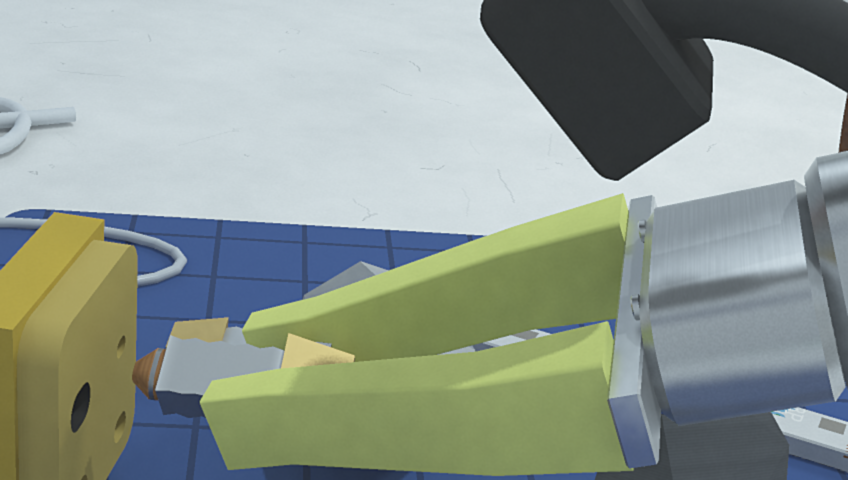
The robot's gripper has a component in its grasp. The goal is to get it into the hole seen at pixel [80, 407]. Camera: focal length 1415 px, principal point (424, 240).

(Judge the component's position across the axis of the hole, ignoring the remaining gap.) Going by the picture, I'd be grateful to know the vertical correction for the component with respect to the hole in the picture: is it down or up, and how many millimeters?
Down, 9.6 mm
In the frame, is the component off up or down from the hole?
up
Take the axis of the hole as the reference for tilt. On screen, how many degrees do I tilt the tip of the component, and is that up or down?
2.3°, up
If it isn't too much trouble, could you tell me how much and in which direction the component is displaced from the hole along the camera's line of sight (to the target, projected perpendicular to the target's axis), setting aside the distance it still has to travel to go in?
3.7 mm away from the camera
